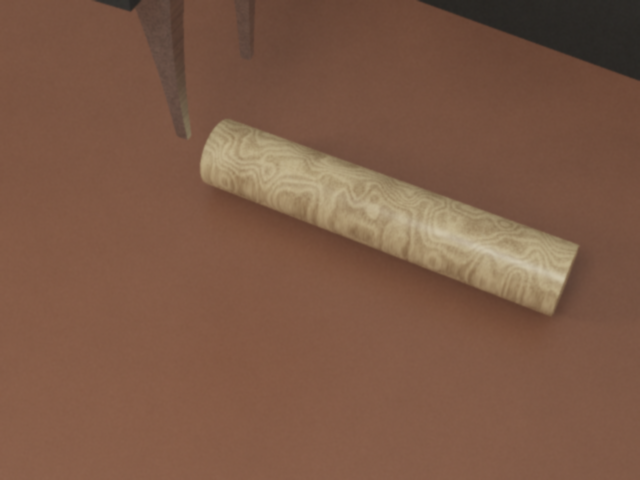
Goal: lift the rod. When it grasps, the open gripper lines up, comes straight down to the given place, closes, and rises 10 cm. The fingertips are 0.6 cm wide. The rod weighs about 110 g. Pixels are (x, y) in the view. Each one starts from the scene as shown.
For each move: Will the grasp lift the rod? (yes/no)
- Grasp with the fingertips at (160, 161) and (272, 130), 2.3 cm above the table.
no
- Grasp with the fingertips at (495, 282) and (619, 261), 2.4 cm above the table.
no
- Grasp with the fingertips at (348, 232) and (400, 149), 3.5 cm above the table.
no
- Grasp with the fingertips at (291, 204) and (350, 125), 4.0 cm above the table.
no
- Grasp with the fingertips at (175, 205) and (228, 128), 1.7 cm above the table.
no
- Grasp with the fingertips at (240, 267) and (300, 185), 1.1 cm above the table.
no
